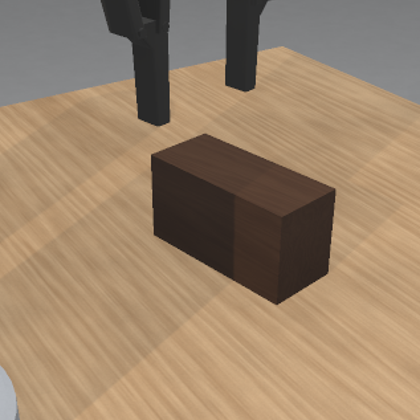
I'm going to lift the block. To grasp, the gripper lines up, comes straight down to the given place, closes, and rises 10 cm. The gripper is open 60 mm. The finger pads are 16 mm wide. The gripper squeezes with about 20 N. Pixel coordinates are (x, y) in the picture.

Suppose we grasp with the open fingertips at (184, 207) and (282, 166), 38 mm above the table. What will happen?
It's held firmly, and lifts cleanly.
